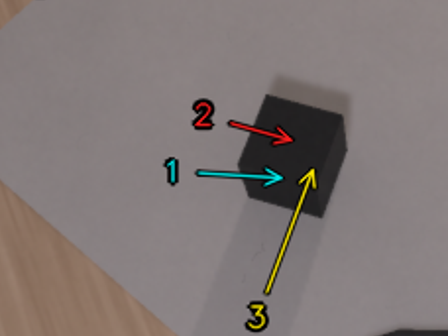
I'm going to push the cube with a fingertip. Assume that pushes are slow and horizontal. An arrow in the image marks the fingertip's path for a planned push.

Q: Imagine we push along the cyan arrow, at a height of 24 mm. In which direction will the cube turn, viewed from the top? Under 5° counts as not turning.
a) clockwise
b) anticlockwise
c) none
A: b
